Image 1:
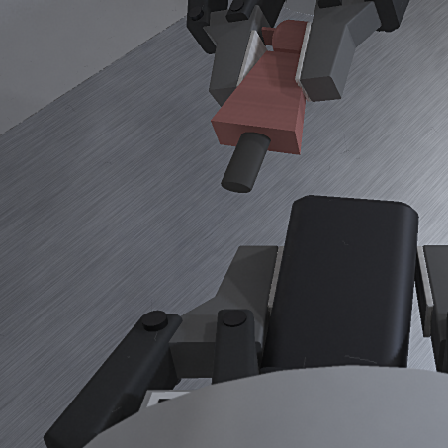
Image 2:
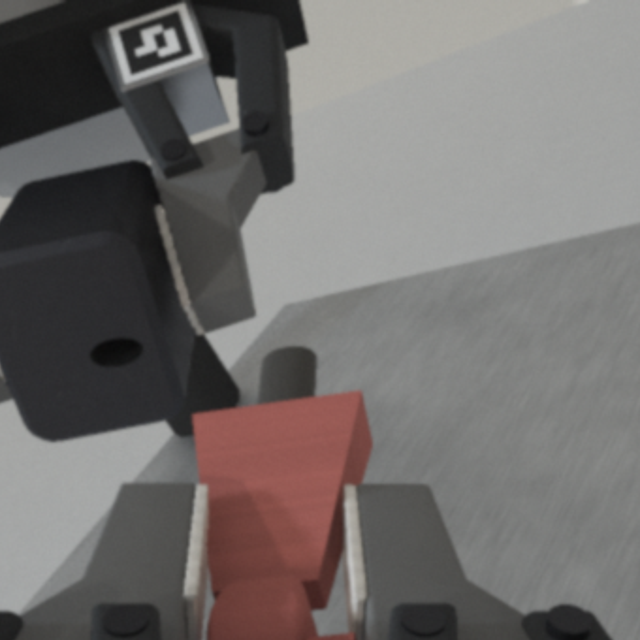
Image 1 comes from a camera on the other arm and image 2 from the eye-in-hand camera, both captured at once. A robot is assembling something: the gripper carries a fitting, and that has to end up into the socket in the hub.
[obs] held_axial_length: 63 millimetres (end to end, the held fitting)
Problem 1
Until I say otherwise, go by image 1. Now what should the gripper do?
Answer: Tilt the fitting's back end 6° left and 5° toward the camera, pivoting on its leading end. Shift the fitting 26.9 mm right and 9.2 mm toward the camera. Then guide it straight in.
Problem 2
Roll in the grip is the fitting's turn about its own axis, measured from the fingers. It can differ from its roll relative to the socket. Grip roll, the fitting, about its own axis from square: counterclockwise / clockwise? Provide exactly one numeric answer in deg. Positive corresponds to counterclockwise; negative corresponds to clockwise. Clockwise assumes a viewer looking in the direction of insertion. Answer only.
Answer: 13
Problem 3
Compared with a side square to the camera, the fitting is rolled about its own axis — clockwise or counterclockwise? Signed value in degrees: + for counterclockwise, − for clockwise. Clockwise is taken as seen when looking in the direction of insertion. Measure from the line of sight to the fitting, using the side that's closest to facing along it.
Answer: -26
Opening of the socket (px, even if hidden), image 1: (336, 232)
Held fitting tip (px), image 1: (235, 187)
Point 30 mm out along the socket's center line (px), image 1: (351, 132)
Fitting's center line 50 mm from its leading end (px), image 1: (288, 59)
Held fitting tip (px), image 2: (289, 358)
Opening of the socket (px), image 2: (116, 352)
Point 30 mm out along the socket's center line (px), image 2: (89, 449)
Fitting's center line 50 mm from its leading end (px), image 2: (269, 602)
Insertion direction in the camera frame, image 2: [-0.04, -0.55, 0.84]
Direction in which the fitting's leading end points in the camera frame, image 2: [0.02, -0.65, 0.76]
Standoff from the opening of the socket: 11.4 mm
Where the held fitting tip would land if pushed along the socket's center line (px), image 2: (289, 326)
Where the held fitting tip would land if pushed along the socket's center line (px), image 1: (226, 226)
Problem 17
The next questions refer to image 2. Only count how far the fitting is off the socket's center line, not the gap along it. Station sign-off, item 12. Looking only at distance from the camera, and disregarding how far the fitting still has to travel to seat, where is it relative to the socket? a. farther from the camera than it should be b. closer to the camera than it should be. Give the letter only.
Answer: b
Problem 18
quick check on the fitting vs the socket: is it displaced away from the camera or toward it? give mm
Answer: toward the camera, 9.4 mm
